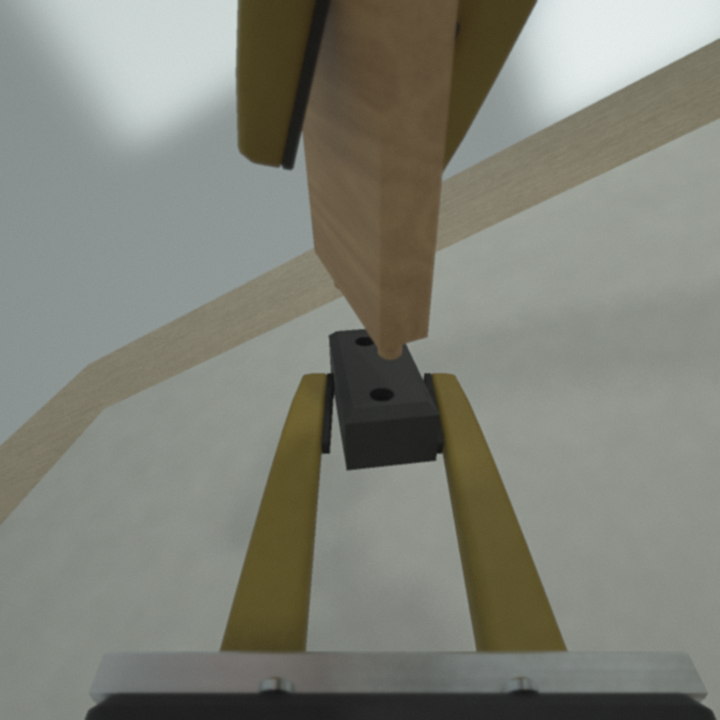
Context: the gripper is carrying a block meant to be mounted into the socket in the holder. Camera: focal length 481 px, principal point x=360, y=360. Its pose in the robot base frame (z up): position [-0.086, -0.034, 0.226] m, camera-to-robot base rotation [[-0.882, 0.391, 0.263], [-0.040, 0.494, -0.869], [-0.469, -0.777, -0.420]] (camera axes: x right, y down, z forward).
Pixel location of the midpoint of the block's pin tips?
x=365, y=317
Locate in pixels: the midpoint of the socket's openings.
x=372, y=365
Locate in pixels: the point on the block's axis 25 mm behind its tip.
x=362, y=213
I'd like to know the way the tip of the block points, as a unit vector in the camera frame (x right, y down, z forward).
[0.03, 0.73, 0.68]
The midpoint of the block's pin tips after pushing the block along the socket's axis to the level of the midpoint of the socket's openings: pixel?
x=366, y=379
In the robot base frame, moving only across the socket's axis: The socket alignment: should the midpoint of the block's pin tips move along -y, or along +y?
-y
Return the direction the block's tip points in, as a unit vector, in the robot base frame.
[0.44, -0.23, -0.87]
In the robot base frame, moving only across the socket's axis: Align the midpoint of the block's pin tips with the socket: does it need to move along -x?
Yes
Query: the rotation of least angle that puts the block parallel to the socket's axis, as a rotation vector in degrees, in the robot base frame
[12, 0, 6]
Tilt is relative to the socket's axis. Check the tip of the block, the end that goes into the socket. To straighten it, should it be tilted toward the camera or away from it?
Toward the camera
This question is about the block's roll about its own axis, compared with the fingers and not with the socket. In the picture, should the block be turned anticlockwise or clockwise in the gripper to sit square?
clockwise
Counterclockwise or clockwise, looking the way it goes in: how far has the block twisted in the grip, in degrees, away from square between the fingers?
counterclockwise, 3 degrees
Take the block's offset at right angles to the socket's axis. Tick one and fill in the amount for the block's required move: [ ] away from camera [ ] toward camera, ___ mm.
Away from camera, 6.8 mm
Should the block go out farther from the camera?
Yes
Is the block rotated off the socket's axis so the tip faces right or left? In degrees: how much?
0°
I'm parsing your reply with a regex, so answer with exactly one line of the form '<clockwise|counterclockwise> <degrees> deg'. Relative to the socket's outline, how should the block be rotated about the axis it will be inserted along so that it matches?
clockwise 14 deg
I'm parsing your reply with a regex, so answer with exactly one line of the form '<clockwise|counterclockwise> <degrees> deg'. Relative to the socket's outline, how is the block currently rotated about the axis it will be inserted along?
counterclockwise 14 deg
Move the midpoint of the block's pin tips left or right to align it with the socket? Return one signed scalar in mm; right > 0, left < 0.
1.7
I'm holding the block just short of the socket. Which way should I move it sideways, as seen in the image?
Right.
